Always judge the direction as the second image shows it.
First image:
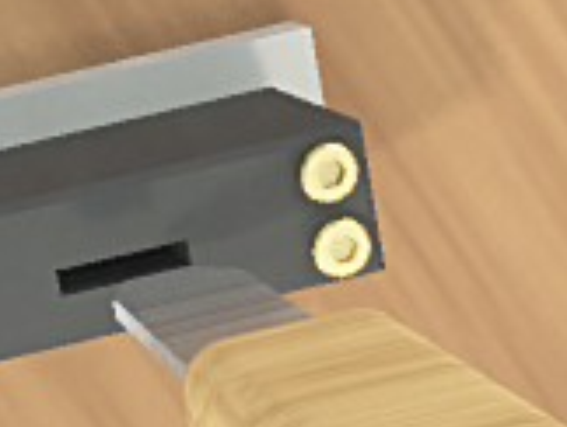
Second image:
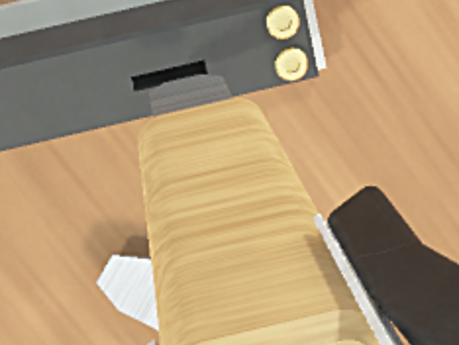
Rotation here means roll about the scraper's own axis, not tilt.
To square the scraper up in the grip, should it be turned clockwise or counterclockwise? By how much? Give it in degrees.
26 degrees counterclockwise
